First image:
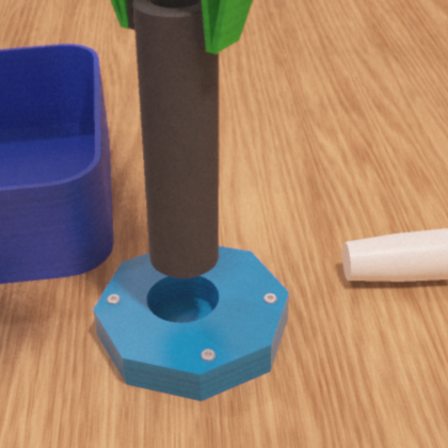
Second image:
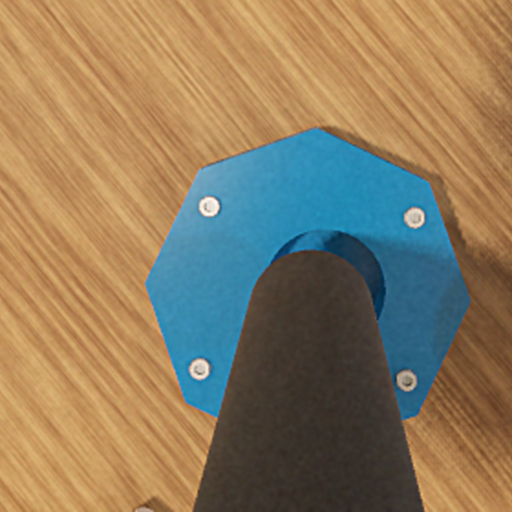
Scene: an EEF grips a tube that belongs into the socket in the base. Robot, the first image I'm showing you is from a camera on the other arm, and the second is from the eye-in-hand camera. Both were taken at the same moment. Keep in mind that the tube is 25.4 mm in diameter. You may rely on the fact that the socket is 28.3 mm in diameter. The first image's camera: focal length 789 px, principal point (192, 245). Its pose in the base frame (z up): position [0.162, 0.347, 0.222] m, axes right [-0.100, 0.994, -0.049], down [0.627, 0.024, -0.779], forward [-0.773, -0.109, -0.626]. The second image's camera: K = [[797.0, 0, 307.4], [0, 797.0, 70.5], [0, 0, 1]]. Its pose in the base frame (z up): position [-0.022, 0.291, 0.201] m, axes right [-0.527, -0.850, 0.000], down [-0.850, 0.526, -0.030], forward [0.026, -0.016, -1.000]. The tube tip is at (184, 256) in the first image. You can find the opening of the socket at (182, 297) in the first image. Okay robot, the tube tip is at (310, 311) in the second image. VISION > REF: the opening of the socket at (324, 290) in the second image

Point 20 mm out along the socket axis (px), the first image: (179, 257)
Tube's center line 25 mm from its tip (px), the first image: (182, 199)
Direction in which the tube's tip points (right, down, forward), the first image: [0.02, 0.80, 0.60]
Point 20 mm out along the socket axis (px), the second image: (326, 314)
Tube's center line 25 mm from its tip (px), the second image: (310, 357)
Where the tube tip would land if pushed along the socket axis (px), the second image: (310, 284)
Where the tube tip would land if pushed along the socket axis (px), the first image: (187, 302)
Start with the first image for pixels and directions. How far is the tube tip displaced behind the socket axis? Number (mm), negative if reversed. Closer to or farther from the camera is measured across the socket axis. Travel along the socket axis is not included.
-3.1
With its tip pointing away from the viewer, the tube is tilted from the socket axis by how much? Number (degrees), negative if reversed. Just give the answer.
-1
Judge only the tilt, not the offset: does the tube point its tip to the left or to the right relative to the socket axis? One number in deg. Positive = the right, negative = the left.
-2
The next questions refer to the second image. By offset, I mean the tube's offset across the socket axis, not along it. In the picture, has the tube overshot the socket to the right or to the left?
It has overshot to the left.
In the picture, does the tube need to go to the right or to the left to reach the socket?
It needs to go to the right.
